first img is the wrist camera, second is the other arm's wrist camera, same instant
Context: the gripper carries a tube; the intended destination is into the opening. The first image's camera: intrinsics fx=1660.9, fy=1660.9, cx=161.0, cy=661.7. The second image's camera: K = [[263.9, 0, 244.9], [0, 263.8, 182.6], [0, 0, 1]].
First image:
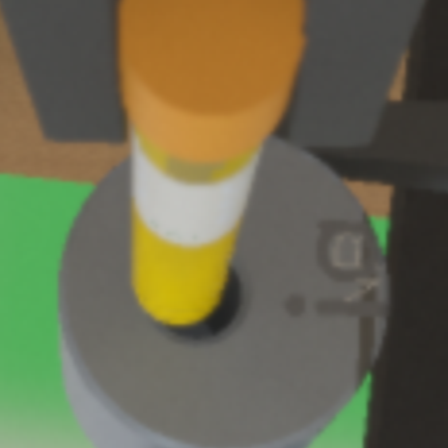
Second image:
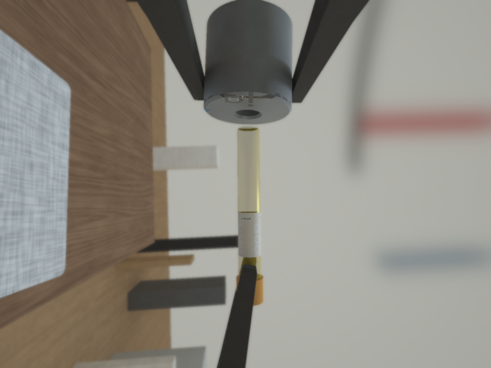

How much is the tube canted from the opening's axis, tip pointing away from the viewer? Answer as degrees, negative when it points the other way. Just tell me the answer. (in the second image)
-2

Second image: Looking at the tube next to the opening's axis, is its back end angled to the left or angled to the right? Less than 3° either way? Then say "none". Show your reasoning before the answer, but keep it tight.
Tip at (248, 128)
50 mm back along its center line: (249, 233)
If it were straight, that would be at (245, 234)
The difference has a component of 3.8 px to the right
At about 2.14 px/mm, that's 3.8 / 2.14 = 1.8 mm
Its back end leans asin(1.8 / 50) = 2° that way, so its tip points to the left
Final answer: none

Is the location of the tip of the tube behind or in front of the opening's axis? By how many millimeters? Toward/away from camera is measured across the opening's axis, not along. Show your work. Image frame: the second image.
The second image: tip at (248, 128), opening at (247, 114)
The first image: tip at (178, 280), opening at (196, 291)
Let g be the gap along the axis, d the offset away from the second image's camera, and s the offset to the right in the second image
s ≈ 0.4 mm
In the second image it looks 6.5 mm out along the axis: 0.95 g + 0.32 d = 6.5
In the first image it looks -2.4 mm across the axis (right is positive): -0.97 d + 0.23 s = -2.4
Solving: g = 6.0 mm, d = 2.6 mm
Final answer: Behind, 2.6 mm
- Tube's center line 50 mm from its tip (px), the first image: (195, 155)
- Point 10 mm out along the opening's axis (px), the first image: (203, 269)
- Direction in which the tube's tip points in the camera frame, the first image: [-0.02, -0.01, 1.00]
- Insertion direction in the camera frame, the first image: [-0.05, 0.02, 1.00]
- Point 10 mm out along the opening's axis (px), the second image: (247, 135)
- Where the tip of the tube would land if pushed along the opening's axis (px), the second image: (248, 116)
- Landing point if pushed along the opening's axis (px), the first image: (175, 292)

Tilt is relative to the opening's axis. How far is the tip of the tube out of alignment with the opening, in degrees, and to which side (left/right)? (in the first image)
2 degrees, right

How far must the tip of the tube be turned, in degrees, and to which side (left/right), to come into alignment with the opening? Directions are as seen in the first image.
2 degrees, left

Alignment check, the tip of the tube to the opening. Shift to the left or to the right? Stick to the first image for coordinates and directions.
Right
